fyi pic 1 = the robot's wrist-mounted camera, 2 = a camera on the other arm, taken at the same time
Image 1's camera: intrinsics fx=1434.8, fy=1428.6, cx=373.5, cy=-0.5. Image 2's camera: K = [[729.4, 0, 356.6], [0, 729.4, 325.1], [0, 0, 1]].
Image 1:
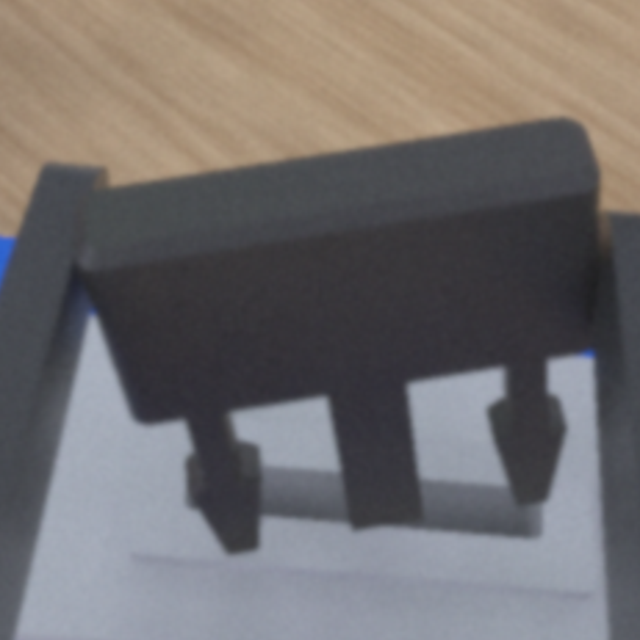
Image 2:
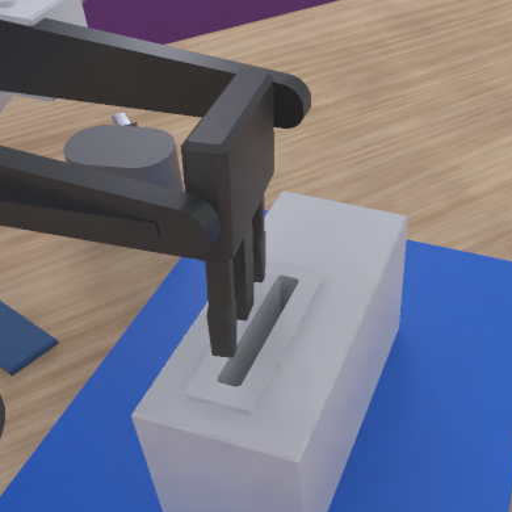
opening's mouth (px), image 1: (365, 499)
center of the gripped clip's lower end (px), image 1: (385, 506)
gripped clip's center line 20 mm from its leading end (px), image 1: (364, 370)
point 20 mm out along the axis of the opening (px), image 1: (380, 370)
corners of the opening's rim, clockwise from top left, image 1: (191, 458), (542, 489), (544, 540), (182, 509)
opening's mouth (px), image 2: (260, 326)
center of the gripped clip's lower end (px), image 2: (240, 312)
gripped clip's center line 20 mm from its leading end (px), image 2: (236, 221)
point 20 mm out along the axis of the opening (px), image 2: (252, 249)
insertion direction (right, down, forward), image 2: [-0.02, 0.70, 0.71]
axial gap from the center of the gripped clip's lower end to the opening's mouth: 5 mm
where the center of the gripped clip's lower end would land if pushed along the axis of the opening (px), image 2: (242, 328)
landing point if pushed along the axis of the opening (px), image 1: (381, 534)

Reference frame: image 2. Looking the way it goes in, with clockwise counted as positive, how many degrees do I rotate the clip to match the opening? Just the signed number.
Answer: +10.8

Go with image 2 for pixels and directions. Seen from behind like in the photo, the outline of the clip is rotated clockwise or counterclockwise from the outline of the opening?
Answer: counterclockwise

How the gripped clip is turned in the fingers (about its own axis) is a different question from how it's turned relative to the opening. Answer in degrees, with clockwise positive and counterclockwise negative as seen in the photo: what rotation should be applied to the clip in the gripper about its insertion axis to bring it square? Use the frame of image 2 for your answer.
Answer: +10.8°

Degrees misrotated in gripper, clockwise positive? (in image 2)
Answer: -10.8°

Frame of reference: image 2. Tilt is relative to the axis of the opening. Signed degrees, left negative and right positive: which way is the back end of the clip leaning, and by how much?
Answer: +4.2°

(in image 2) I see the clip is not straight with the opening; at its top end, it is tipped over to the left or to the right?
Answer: It is tipped to the right.

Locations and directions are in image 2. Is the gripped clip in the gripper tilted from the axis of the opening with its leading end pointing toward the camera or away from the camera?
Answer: toward

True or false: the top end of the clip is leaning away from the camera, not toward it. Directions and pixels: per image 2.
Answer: True

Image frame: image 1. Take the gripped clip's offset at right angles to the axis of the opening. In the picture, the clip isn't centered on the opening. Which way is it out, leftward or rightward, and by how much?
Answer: Rightward, 2 mm

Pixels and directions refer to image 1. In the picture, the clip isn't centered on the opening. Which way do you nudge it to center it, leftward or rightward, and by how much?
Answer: Leftward, 2 mm
